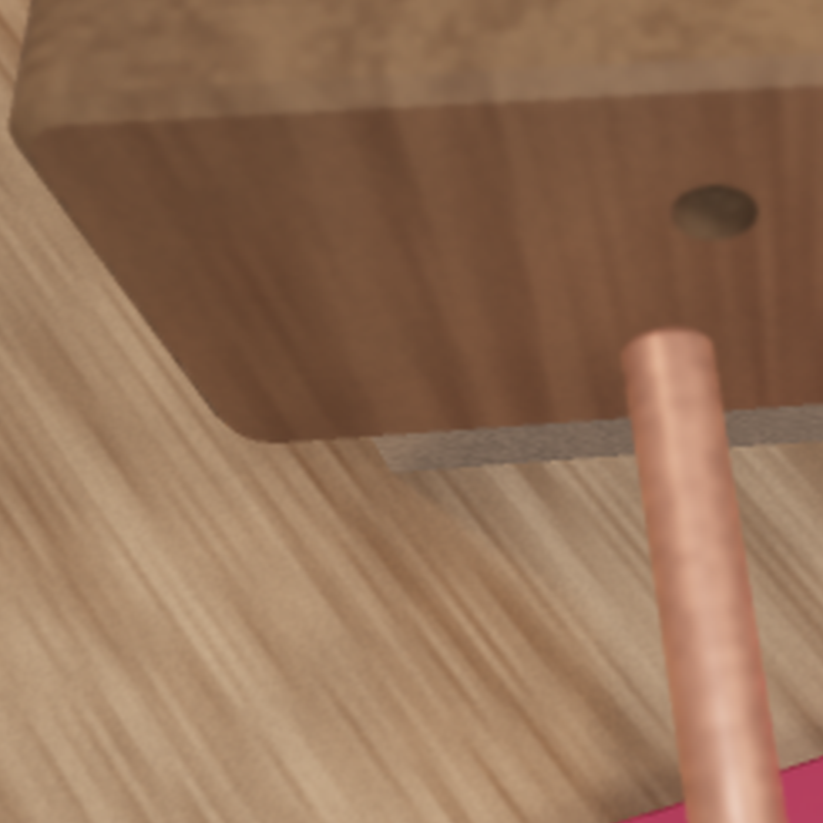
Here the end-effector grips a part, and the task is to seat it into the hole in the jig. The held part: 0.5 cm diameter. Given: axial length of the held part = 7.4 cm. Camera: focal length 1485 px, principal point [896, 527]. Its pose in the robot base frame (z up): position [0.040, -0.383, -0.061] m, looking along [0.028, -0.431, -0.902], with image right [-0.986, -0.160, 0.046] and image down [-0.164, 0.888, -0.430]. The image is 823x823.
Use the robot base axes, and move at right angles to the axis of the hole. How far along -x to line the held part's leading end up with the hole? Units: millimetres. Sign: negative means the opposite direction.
2.9
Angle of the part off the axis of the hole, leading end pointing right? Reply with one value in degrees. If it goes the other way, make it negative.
-5
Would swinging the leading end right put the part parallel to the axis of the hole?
Yes
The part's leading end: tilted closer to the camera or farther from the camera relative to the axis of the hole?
Closer
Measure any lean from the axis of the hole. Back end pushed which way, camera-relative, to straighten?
Toward the camera.
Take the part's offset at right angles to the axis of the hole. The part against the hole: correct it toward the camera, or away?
away
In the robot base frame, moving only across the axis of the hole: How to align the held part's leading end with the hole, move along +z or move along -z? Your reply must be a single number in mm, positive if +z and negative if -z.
-5.9
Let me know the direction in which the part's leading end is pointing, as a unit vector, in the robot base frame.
[0.34, -0.92, 0.19]
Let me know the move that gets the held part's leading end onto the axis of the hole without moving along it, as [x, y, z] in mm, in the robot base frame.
[-2.9, -0.8, -5.9]
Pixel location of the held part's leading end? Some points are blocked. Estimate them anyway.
[665, 342]
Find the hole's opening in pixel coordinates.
[714, 213]
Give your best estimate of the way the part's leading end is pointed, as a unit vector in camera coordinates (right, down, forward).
[-0.18, -0.95, 0.24]
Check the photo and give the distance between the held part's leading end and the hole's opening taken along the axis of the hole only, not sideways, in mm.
13.1 mm
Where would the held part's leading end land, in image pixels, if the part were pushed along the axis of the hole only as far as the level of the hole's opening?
[656, 155]
